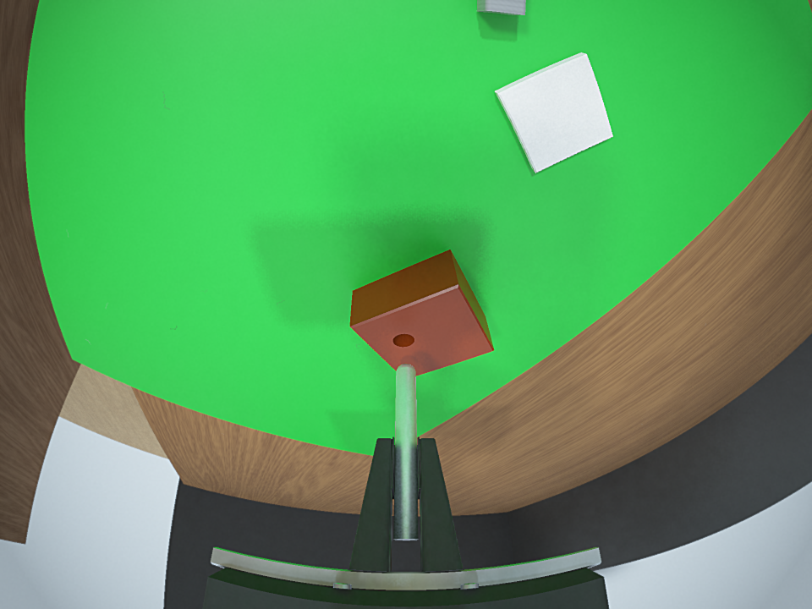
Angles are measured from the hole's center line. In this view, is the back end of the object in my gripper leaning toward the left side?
Yes

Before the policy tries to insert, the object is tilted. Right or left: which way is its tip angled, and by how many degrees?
Right, 2.9 degrees

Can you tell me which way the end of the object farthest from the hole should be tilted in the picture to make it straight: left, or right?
Right
